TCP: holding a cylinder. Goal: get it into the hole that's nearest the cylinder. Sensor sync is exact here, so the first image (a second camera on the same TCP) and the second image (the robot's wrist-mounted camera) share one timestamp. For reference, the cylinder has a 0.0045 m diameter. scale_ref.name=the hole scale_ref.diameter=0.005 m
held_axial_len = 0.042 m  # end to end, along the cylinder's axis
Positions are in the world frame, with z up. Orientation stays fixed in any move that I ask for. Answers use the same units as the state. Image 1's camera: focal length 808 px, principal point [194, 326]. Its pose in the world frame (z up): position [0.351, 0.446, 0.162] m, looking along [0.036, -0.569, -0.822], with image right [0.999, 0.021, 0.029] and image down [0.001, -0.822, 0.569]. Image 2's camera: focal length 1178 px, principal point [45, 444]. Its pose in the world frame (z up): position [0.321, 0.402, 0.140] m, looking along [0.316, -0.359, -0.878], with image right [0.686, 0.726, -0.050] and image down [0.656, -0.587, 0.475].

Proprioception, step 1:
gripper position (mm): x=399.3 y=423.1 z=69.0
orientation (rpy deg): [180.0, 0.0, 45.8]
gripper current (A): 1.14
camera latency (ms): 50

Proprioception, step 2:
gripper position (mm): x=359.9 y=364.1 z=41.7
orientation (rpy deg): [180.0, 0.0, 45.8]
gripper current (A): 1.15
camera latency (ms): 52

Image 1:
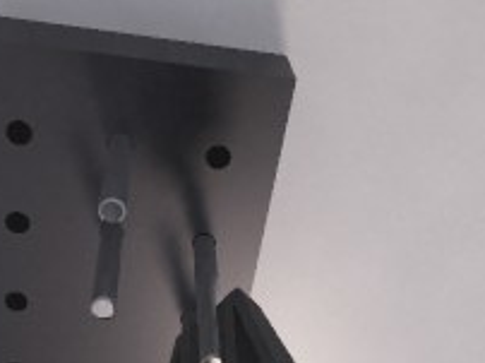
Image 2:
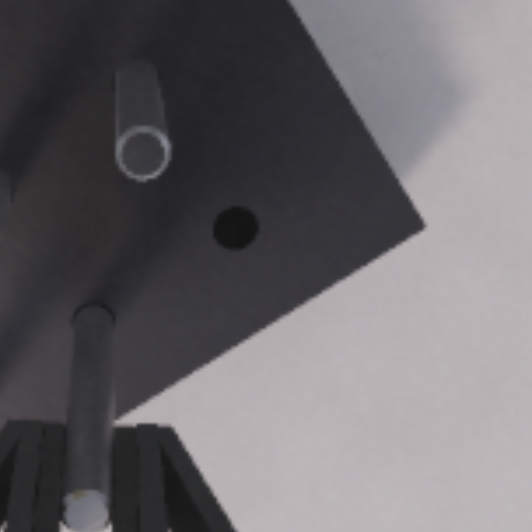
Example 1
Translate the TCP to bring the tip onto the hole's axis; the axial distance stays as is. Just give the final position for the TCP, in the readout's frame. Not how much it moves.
x=359.9 y=364.1 z=41.7
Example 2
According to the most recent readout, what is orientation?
[180.0, 0.0, 45.8]
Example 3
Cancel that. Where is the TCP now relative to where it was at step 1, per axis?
x=-39.4 y=-59.0 z=-27.3
